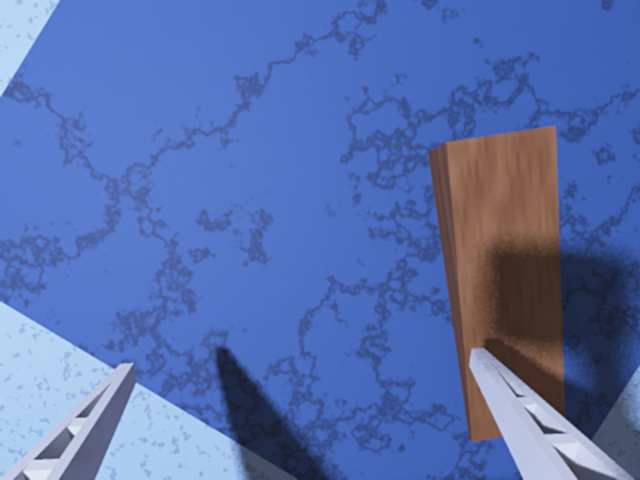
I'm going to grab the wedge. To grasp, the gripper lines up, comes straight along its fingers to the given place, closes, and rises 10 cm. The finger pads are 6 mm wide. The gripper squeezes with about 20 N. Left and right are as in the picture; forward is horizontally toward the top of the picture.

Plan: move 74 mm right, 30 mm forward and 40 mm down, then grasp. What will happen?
It's held firmly, and lifts cleanly.

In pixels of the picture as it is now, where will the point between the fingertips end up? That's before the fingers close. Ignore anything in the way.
(499, 251)

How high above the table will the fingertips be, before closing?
8 mm

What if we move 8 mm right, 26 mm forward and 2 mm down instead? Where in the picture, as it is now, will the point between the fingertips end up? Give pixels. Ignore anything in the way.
(330, 273)
